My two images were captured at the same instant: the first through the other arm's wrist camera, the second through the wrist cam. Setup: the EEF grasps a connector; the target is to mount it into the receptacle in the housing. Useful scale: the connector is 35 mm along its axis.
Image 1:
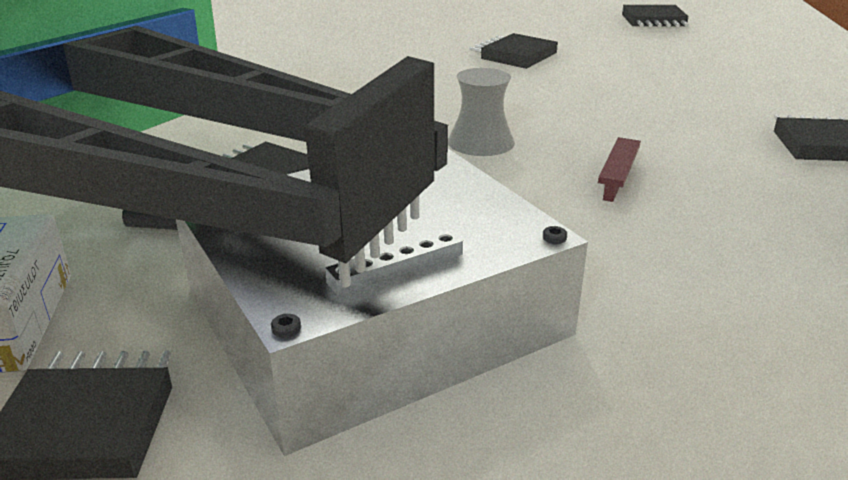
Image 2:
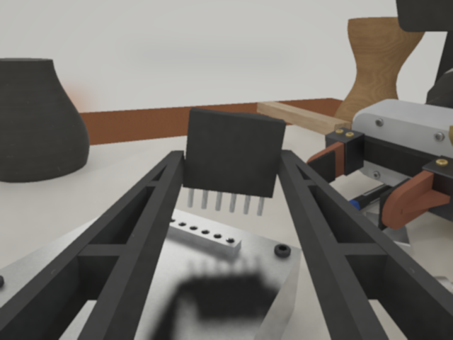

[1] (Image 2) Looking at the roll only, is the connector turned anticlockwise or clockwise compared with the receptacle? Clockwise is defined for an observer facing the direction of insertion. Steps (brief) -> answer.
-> Across its leading end, its midline runs from [187, 206] to [261, 215]
Matched to the receptacle, that would run from [194, 199] to [258, 222]
So it's rolled about 28° anticlockwise
=> Anticlockwise
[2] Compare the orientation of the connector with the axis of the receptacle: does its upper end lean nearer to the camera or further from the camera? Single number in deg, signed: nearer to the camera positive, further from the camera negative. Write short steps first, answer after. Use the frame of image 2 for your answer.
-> Leading end at [224, 210]
30 mm back along its center line: [236, 129]
If it were straight, that would be at [226, 130]
The difference has a component of 1.1 px further from the camera
At about 0.79 px/mm, that's 1.1 / 0.79 = 1.4 mm
Its upper end leans asin(1.4 / 30) = 3° that way, so its leading end points nearer to the camera
=> -3
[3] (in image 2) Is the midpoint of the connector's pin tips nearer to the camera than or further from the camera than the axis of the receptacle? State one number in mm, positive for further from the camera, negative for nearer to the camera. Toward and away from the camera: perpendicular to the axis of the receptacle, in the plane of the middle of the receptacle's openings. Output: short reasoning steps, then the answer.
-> Image 2: leading end at [224, 210], receptacle at [199, 230]
Image 1: leading end at [382, 248], receptacle at [396, 253]
Let g be the gap along the axis, d the offset away from image 2's camera, and s the offset to the right in image 2
s ≈ 9.0 mm
In image 2 it looks 6.6 mm out along the axis: 0.84 g + 0.54 d - 0.02 s = 6.6
In image 1 it looks -2.9 mm across the axis (right is positive): 0.86 d - 0.51 s = -2.9
Solving: g = 6.8 mm, d = 2.0 mm
=> 2.0
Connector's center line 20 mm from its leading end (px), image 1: [377, 164]
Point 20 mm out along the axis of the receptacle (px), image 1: [394, 170]
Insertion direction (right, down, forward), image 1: [0.00, 0.85, 0.52]
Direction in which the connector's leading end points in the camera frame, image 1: [0.01, 0.79, 0.61]
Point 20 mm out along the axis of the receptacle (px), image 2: [199, 179]
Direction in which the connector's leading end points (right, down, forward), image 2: [-0.13, 0.94, 0.30]
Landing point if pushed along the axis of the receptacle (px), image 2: [224, 227]
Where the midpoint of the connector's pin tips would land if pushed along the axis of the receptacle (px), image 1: [383, 276]
